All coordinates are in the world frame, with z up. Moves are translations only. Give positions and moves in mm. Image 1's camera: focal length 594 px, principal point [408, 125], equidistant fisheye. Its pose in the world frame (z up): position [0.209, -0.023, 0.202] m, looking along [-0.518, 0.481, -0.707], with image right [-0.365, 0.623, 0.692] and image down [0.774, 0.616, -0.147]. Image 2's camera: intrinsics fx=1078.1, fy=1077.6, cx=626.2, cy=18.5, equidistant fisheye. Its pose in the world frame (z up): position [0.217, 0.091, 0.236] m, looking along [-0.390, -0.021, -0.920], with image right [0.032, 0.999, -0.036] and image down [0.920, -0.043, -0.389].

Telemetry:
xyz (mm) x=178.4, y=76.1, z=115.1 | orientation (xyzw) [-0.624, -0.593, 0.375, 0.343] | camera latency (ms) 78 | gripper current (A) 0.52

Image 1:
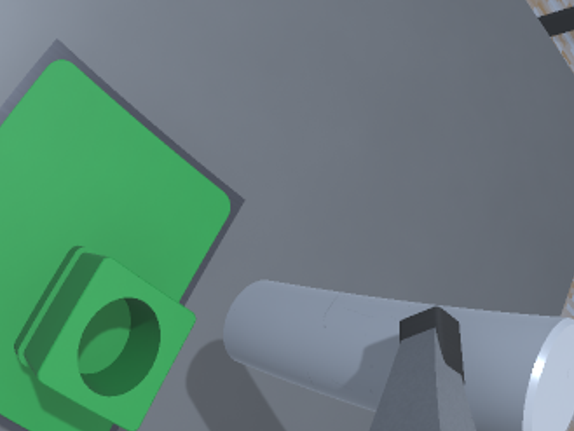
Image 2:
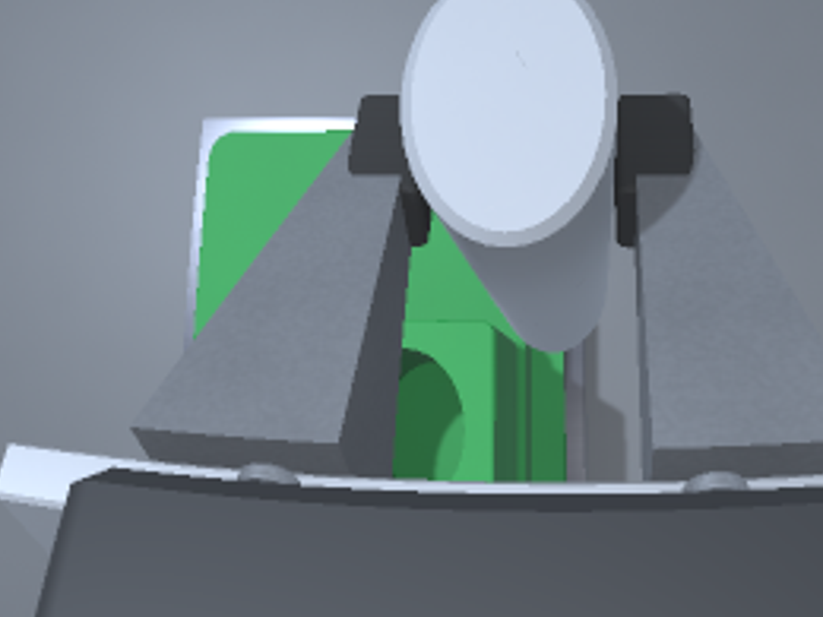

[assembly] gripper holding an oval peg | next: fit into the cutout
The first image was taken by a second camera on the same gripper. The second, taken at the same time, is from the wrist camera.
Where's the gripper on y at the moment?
76.1
